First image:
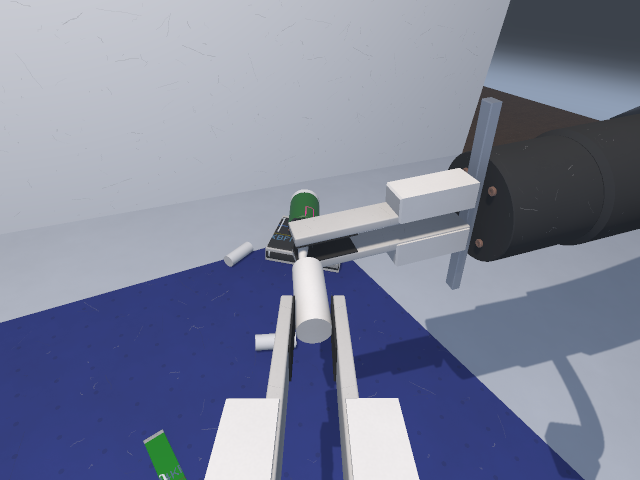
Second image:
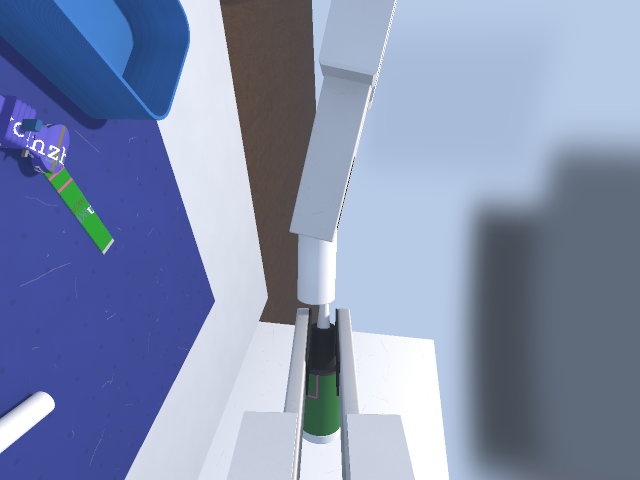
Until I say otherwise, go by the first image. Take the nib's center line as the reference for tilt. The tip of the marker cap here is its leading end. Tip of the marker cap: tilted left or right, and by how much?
Left by 5°

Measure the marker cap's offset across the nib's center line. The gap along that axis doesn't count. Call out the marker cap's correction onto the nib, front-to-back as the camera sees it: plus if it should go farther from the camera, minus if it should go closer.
-3.2 mm

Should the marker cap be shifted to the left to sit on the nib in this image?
Yes

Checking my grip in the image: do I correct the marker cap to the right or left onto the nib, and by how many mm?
Left, 2.6 mm

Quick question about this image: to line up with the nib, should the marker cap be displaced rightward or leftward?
It should be displaced leftward.
